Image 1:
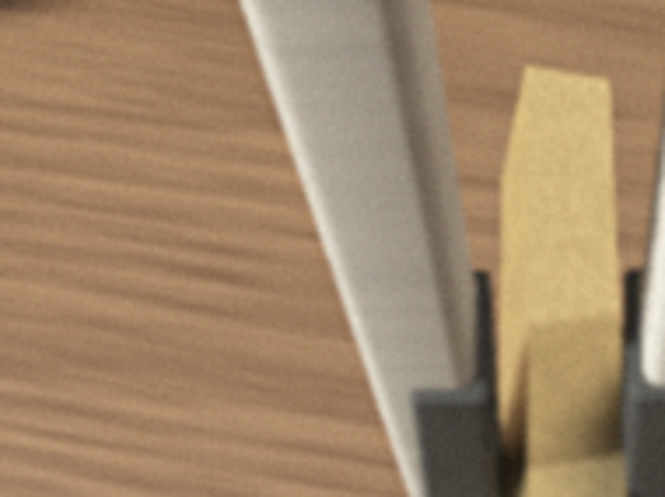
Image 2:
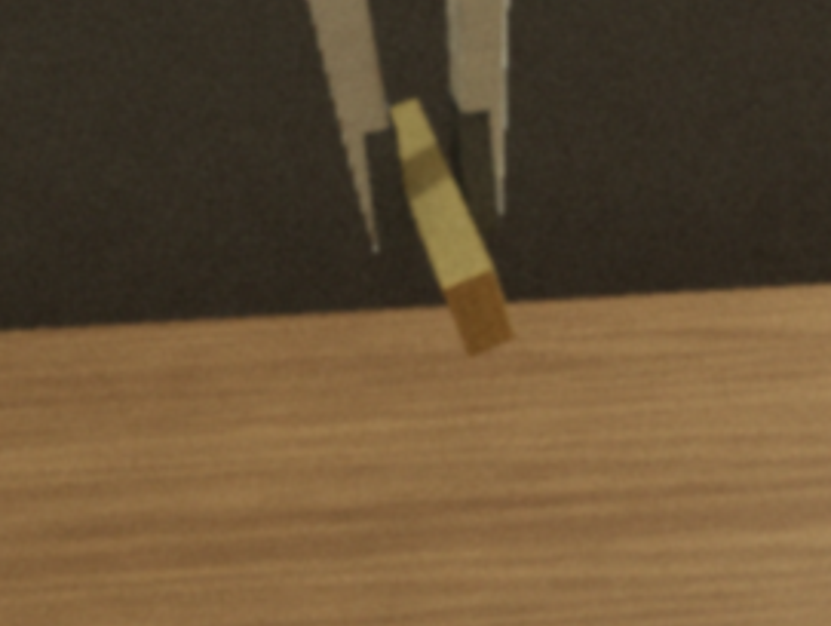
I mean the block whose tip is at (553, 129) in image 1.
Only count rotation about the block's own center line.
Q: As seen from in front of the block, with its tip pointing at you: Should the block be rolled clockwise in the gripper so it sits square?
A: Yes
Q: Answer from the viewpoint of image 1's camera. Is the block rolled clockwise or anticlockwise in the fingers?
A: Clockwise
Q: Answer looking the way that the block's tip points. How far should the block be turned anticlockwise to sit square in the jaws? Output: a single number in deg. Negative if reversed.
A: 12
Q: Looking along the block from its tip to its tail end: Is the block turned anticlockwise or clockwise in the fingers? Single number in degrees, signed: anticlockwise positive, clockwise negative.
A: 12
